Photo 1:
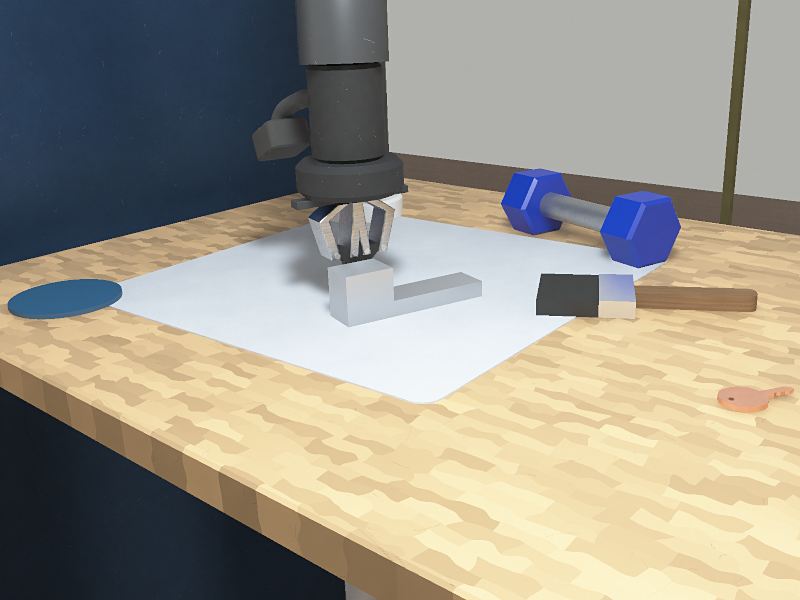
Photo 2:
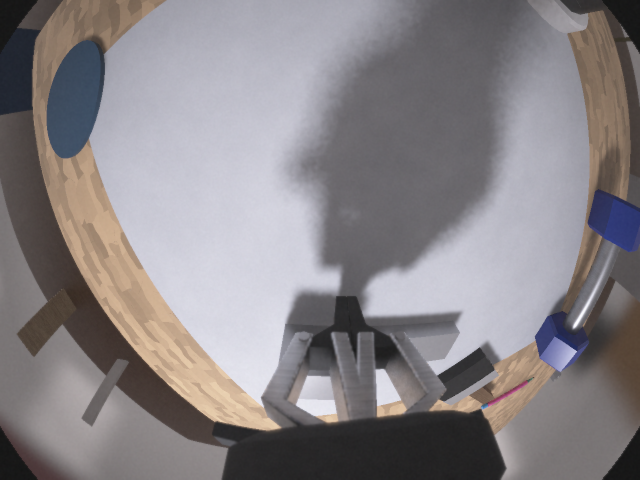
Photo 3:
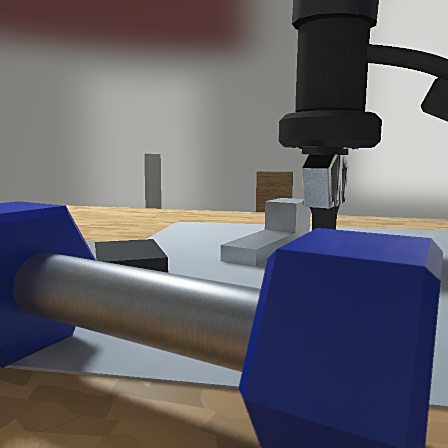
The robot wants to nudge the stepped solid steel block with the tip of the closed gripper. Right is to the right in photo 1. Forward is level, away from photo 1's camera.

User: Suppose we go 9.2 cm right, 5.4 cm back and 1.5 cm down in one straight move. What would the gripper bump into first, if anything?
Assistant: The stepped solid steel block
